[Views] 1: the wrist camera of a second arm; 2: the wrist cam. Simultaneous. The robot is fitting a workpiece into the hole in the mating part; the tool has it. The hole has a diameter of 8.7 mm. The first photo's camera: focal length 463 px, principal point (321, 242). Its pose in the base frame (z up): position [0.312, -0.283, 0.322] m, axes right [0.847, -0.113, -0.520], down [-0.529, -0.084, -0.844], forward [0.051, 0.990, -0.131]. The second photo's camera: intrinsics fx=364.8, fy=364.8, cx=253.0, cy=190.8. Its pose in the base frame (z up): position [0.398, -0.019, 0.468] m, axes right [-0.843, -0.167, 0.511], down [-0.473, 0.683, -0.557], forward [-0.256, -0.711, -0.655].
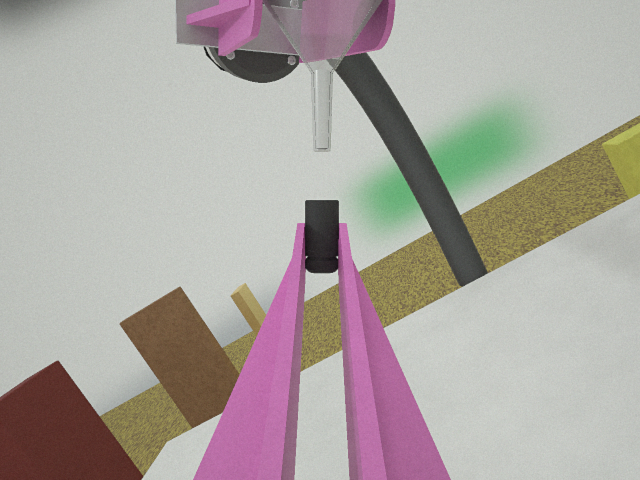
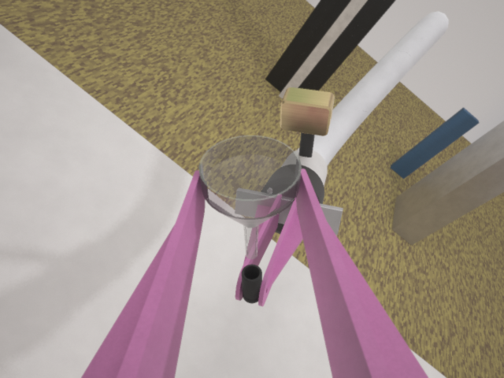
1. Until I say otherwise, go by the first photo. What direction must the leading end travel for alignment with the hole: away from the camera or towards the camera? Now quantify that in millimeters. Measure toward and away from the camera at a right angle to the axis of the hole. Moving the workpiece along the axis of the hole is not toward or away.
0.0 mm
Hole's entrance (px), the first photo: (321, 200)
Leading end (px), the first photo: (321, 151)
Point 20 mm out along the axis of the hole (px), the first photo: (321, 138)
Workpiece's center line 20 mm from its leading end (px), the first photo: (321, 88)
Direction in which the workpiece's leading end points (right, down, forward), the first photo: [0.00, 1.00, 0.08]
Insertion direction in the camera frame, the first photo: [0.00, 1.00, 0.08]
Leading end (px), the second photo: (251, 254)
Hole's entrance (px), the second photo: (251, 272)
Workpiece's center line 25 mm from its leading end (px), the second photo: (251, 222)
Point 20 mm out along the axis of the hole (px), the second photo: (251, 250)
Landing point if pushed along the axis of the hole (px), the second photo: (251, 272)
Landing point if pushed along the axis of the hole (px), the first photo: (321, 200)
